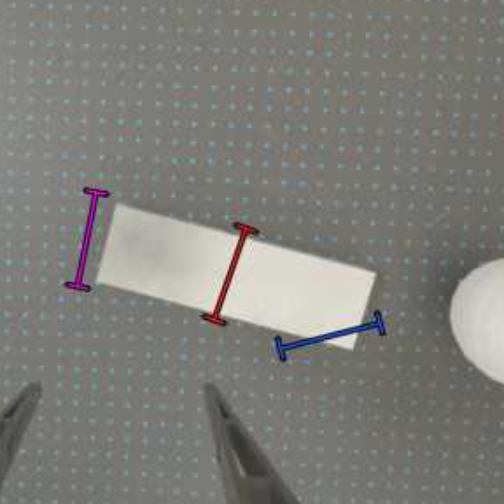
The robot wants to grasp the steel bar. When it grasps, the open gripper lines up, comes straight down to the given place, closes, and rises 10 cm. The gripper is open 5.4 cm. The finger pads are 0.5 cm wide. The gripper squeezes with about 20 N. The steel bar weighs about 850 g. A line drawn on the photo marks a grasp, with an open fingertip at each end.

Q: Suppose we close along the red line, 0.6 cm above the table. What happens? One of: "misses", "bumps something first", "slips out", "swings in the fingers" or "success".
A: success
